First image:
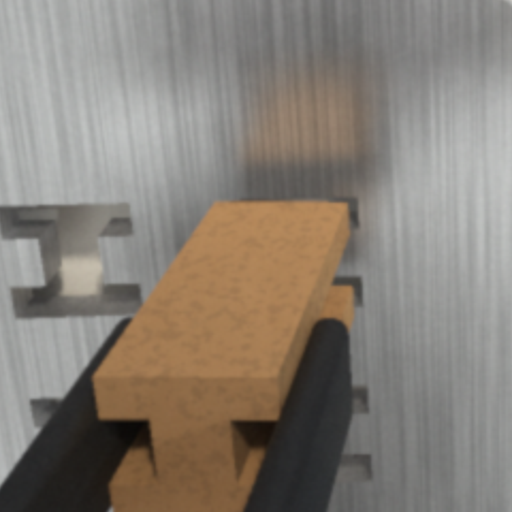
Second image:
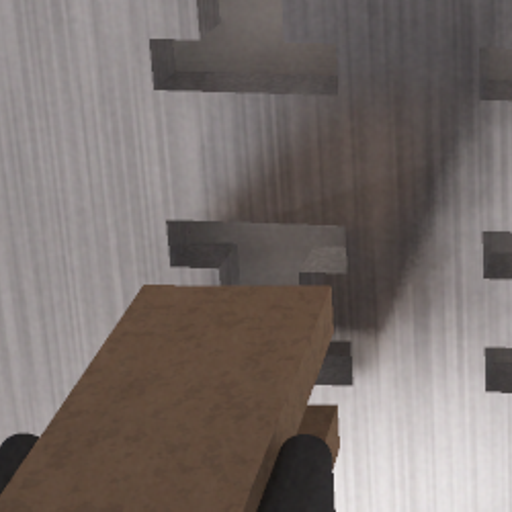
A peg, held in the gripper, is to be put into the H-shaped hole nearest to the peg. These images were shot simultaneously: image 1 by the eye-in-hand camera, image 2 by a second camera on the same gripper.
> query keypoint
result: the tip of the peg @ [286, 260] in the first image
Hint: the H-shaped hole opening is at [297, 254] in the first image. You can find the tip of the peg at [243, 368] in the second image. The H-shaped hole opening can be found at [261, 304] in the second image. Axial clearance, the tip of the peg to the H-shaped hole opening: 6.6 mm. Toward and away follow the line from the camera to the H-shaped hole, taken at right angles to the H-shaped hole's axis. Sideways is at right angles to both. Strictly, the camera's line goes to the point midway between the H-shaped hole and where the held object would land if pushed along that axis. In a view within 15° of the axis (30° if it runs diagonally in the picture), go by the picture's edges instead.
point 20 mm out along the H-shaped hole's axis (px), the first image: [269, 341]
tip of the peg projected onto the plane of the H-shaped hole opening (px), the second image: [265, 332]
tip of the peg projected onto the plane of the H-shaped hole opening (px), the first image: [294, 235]

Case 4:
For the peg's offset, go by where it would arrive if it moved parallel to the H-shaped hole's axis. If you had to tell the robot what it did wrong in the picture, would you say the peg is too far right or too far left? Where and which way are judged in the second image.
I'd say it's too far right.

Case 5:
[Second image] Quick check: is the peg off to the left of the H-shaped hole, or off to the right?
It's off to the right.

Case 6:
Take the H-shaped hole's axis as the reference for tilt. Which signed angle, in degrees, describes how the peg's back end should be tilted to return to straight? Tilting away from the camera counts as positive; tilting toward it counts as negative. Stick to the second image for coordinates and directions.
+2°

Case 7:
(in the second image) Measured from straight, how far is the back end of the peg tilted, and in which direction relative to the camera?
2°, toward the camera

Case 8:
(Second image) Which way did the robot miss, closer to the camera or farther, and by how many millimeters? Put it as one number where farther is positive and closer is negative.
+2.5 mm

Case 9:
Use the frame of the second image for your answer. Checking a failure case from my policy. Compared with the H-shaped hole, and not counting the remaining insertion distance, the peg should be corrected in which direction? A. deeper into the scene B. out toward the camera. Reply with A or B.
B

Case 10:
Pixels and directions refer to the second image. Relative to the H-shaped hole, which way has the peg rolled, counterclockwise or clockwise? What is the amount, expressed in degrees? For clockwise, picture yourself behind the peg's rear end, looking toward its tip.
0 degrees

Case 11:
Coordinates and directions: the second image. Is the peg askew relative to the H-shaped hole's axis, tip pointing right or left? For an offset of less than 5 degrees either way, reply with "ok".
ok

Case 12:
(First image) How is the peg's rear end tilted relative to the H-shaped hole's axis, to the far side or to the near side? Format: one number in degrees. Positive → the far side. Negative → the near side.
1

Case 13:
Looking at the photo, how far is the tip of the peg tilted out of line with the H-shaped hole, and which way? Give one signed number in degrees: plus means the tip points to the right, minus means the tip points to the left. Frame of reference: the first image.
4°

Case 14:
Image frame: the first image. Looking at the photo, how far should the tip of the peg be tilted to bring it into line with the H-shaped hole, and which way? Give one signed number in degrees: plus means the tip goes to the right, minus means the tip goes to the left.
-4°
